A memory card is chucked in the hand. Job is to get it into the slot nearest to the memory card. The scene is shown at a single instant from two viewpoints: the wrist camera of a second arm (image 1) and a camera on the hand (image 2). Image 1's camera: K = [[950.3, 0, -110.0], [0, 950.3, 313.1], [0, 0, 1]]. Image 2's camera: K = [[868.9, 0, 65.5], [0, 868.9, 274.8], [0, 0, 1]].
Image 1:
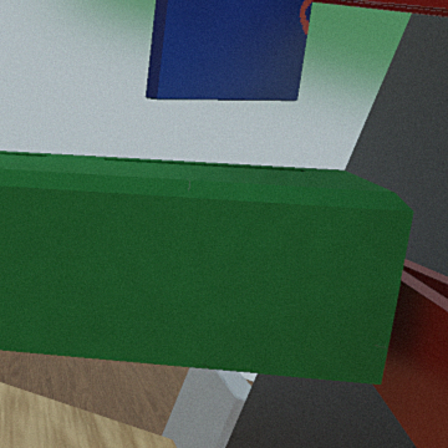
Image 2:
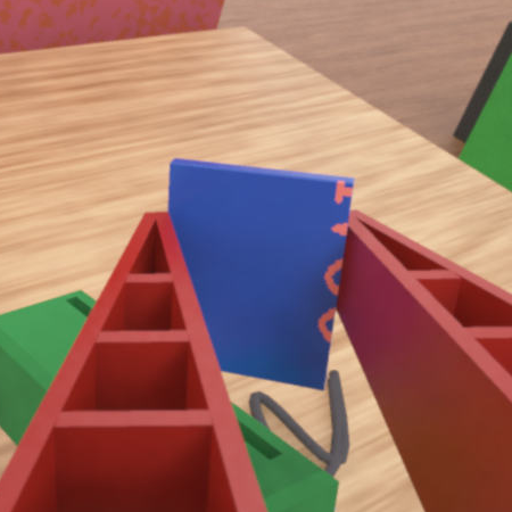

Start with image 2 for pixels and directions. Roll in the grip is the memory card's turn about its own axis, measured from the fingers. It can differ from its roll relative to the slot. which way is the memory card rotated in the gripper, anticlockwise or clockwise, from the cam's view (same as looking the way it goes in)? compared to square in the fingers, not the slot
clockwise

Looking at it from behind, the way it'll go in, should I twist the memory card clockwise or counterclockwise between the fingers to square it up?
counterclockwise

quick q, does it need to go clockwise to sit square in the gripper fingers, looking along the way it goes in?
no

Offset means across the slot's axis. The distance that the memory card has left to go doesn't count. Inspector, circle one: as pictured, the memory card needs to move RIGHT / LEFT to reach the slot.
Left

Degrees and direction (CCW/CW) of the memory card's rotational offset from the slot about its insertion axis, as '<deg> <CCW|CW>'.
37 CCW
